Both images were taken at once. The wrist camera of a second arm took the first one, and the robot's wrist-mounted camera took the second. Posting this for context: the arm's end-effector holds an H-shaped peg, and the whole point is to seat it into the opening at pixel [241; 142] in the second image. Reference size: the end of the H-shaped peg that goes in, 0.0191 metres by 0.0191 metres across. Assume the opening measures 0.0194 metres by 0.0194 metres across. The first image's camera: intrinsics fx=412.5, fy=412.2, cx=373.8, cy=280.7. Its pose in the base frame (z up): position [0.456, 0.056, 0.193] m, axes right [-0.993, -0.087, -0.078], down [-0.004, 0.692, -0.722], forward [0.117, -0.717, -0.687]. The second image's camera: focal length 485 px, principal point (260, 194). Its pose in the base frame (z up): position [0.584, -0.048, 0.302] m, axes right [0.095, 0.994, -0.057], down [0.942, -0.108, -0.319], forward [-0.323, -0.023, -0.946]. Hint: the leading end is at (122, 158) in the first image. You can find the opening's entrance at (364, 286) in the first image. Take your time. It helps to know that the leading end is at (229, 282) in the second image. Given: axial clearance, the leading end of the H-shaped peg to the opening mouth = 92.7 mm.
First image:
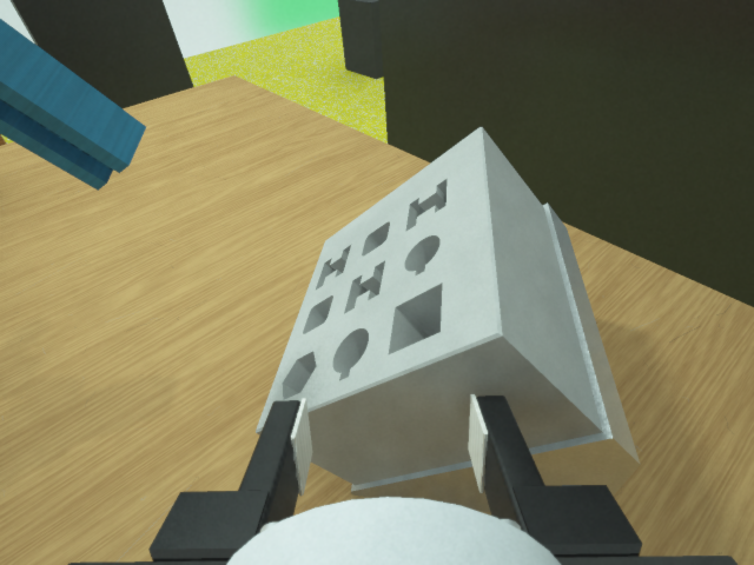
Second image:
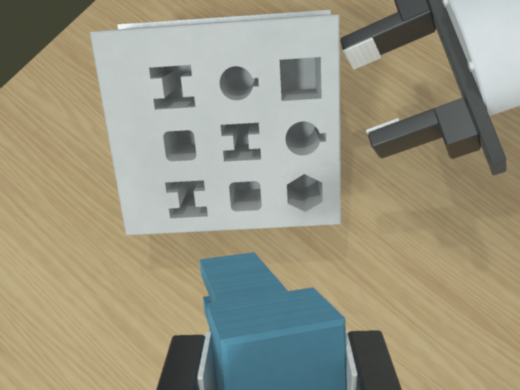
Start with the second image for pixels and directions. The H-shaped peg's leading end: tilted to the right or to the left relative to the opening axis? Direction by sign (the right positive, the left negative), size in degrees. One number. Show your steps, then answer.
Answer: Leading end at (229, 282)
50 mm back along its center line: (265, 347)
If it were straight, that would be at (213, 386)
The difference has a component of 44.1 px to the right
At about 4.02 px/mm, that's 44.1 / 4.02 = 11.0 mm
Its rear end leans asin(11.0 / 50) = 13° that way, so its leading end points to the left
Answer: -13

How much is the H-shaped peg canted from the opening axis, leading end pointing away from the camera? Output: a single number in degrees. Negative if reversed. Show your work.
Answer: Leading end at (229, 282)
50 mm back along its center line: (265, 347)
If it were straight, that would be at (213, 386)
The difference has a component of 39.3 px nearer to the camera
At about 3.27 px/mm, that's 39.3 / 3.27 = 12.0 mm
Its rear end leans asin(12.0 / 50) = 14° that way, so its leading end points further from the camera
Answer: 14

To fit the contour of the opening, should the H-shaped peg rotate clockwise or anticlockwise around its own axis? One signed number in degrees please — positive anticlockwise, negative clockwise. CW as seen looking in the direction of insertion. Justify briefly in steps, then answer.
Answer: Across its leading end, its midline runs from (201, 286) to (256, 278)
Matched to the opening, that would run from (201, 286) to (256, 277)
So it's rolled about 1° clockwise
Answer: 1

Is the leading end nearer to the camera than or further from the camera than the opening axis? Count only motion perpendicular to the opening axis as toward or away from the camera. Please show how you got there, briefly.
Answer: The second image: leading end at (229, 282), opening at (241, 142)
The first image: leading end at (122, 158), opening at (364, 286)
Let g be the gap along the axis, d the offset away from the second image's camera, and s the offset to the right in the second image
s ≈ 5.6 mm
In the second image it looks 47.8 mm out along the axis: 0.26 g + 0.97 d - 0.04 s = 47.8
In the first image it looks 91.2 mm out along the axis: 0.91 g + 0.34 d - 0.25 s = 91.2
Solving: g = 92.5 mm, d = 24.7 mm
Answer: further
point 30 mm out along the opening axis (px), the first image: (308, 239)
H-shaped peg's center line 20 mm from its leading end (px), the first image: (57, 116)
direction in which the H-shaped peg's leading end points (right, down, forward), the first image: [0.56, 0.44, 0.70]
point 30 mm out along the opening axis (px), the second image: (237, 159)
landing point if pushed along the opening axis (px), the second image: (243, 190)
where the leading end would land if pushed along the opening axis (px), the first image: (323, 310)

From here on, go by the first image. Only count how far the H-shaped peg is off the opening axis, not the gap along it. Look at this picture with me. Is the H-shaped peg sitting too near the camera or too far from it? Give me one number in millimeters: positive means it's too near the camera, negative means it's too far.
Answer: -18.3 mm
